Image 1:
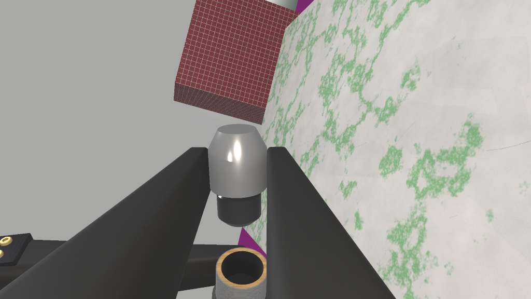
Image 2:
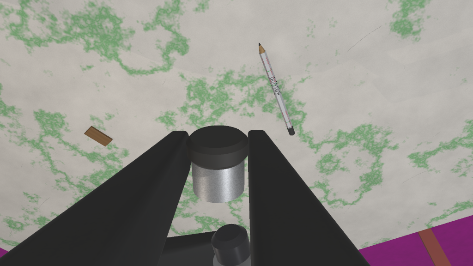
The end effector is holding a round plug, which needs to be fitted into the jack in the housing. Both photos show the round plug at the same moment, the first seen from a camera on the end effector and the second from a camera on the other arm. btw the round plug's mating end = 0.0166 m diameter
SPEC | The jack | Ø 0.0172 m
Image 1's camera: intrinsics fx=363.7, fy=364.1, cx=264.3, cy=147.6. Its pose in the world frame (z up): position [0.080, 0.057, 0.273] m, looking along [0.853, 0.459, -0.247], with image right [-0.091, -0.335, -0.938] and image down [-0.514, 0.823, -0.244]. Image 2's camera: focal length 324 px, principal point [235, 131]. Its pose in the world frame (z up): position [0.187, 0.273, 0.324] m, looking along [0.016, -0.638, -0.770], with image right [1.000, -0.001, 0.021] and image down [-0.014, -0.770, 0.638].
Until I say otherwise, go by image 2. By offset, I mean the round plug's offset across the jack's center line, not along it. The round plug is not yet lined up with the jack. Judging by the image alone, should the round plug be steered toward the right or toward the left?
Toward the left

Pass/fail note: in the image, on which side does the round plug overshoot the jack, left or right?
Right

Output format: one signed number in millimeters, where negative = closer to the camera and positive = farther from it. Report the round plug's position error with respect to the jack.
-2.0

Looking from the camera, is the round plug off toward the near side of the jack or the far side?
Near side

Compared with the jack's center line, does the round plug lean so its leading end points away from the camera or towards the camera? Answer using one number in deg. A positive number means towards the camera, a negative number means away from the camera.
-4

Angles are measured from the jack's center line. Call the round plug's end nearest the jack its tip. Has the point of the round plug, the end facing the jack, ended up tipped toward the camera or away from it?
Away from it
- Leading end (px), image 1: [239, 219]
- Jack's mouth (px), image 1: [242, 267]
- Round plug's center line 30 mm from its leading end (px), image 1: [237, 144]
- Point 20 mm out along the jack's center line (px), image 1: [244, 230]
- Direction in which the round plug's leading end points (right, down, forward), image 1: [0.01, 0.95, 0.31]
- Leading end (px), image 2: [227, 232]
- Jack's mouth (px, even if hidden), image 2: [218, 187]
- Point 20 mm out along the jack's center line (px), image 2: [220, 225]
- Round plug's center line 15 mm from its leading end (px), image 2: [235, 258]
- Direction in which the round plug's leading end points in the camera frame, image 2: [-0.23, -0.91, -0.35]
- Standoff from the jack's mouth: 22.6 mm
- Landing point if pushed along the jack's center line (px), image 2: [226, 189]
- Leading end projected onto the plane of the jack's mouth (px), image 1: [237, 260]

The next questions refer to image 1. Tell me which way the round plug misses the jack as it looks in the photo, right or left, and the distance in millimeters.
Left, 2.2 millimeters

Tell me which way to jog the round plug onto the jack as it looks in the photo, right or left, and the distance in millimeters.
Right, 2.2 millimeters
